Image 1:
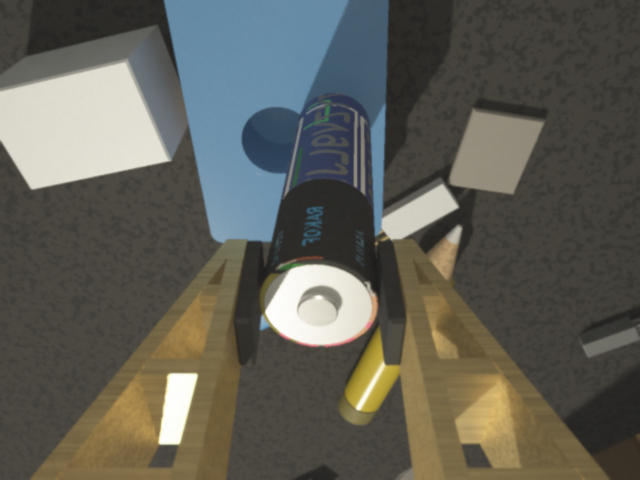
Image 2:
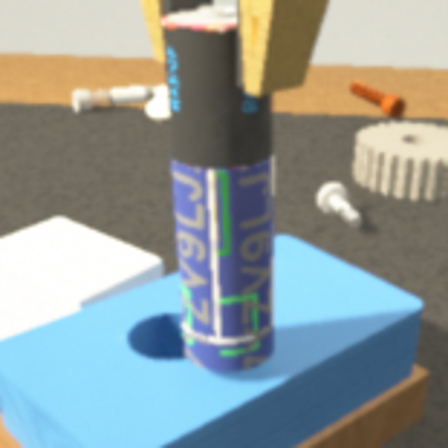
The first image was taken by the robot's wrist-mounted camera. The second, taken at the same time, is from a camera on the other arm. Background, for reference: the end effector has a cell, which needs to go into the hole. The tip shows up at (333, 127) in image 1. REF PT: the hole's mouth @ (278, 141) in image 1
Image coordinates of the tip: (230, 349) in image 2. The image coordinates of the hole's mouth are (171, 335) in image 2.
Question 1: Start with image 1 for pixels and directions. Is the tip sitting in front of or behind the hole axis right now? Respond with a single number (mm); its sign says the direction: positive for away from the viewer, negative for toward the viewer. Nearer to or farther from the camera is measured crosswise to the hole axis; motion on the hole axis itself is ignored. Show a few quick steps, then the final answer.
Image 1: tip at (333, 127), hole at (278, 141)
Image 2: tip at (230, 349), hole at (171, 335)
Let g be the gap along the axis, d the offset away from image 1's camera, and s the offset to the right in image 1
s ≈ 14.0 mm
In image 1 it looks -5.5 mm out along the axis: 0.44 g + 0.89 d - 0.1 s = -5.5
In image 2 it looks -3.4 mm out along the axis: 0.84 g - 0.26 d - 0.48 s = -3.4
Solving: g = 2.2 mm, d = -5.7 mm
Answer: -5.7
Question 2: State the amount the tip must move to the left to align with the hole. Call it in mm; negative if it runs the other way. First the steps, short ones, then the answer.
Tip at (333, 127), hole at (278, 141)
Gap along the axis ≈ 2.2 mm
Pushed straight in, it lands at (333, 124)
Its miss has a component of 54.7 px to the right
Scale that way ≈ 3.91 px/mm
Offset = 54.7 / 3.91 = 14.0 mm
Answer: +14.0
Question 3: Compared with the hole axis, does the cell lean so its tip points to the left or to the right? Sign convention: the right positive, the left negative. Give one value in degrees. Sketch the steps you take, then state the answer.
Tip at (333, 127)
50 mm back along its center line: (323, 248)
If it were straight, that would be at (339, 248)
The difference has a component of 16.6 px to the left
At about 5.69 px/mm, that's 16.6 / 5.69 = 2.9 mm
Its rear end leans asin(2.9 / 50) = 3° that way, so its tip points to the right
Answer: +3
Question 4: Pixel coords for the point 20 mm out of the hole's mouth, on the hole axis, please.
(272, 180)
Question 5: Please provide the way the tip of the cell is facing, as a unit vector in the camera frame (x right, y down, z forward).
[0.06, -0.59, 0.81]
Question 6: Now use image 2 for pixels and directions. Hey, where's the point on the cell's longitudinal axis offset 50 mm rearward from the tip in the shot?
(220, 106)
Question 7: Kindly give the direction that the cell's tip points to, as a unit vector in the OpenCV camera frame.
[0.01, 0.90, 0.44]
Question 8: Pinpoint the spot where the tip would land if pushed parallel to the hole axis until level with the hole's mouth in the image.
(230, 358)
